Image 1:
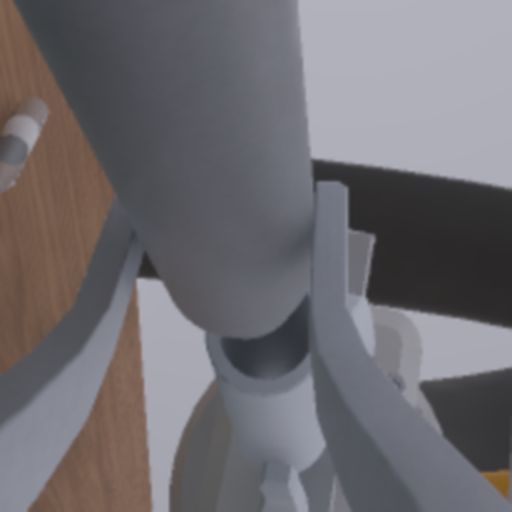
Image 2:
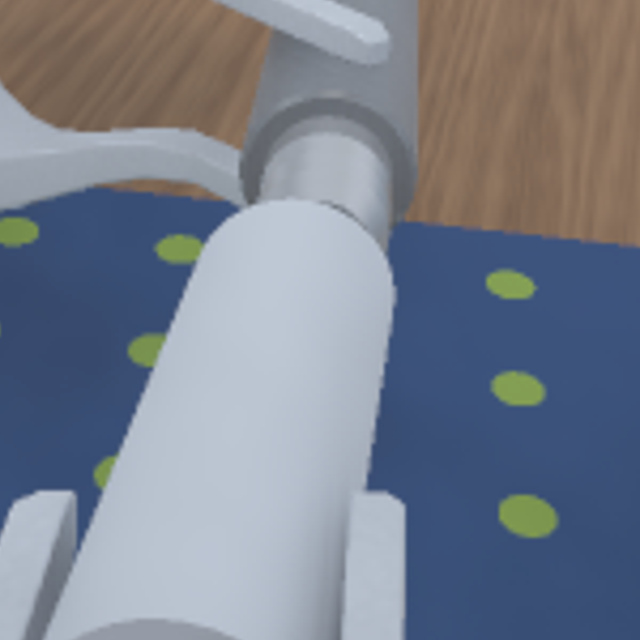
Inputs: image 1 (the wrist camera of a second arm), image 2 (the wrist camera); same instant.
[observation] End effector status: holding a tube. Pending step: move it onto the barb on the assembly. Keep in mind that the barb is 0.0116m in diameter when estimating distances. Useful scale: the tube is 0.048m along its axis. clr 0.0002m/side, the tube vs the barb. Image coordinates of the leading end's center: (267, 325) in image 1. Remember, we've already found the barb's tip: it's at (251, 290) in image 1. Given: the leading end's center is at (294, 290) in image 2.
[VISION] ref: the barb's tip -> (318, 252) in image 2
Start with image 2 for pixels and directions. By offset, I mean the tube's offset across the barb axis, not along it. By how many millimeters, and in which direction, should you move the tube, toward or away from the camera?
1.4 mm away from the camera
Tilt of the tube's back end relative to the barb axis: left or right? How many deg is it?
4 degrees left
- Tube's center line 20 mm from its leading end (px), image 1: (274, 369)
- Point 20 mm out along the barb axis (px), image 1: (263, 330)
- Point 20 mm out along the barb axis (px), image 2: (302, 380)
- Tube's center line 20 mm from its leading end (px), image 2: (253, 436)
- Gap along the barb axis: 9.6 mm
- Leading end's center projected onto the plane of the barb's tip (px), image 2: (302, 234)
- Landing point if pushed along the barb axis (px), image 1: (262, 305)
